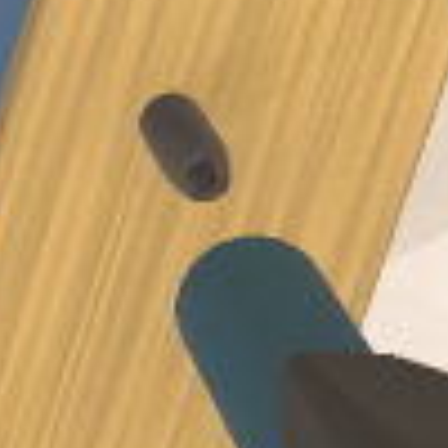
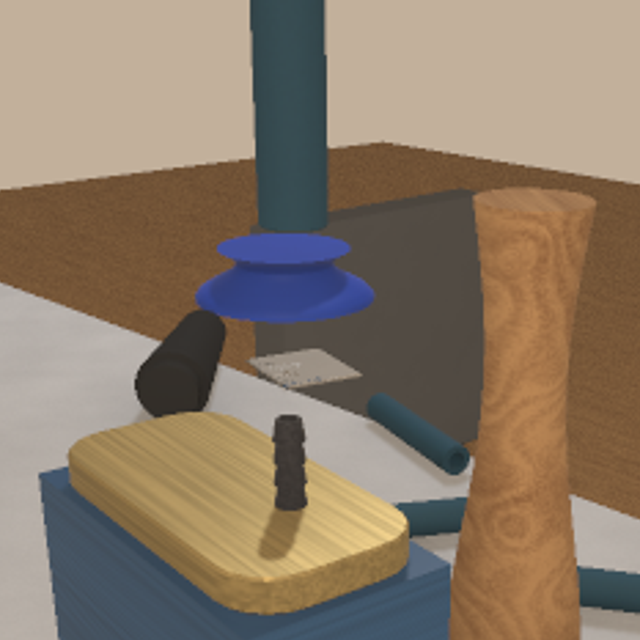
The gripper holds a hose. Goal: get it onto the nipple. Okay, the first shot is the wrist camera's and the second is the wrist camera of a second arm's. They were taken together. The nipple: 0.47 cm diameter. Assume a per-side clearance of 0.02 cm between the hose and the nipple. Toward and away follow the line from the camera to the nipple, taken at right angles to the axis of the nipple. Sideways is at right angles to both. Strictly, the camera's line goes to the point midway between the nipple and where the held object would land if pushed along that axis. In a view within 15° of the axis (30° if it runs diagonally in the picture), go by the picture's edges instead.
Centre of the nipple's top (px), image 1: (204, 176)
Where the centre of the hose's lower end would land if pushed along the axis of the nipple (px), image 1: (175, 175)
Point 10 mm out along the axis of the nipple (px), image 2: (286, 349)
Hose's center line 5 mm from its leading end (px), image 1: (267, 334)

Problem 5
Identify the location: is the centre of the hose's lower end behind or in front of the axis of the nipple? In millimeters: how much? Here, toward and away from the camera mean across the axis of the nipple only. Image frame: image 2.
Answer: Behind, 1.4 mm

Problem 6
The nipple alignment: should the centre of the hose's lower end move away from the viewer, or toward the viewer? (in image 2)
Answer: Toward
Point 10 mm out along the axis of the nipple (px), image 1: (232, 222)
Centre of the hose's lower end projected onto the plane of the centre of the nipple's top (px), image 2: (298, 415)

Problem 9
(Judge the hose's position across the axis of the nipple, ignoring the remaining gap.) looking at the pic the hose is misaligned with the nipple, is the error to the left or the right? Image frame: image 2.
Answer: to the right
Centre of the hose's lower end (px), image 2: (293, 225)
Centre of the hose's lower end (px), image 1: (251, 305)
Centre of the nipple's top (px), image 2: (288, 418)

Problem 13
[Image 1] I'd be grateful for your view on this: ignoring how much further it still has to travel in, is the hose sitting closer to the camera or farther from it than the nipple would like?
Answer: closer

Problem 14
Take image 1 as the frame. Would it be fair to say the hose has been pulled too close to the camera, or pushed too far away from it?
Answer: pulled
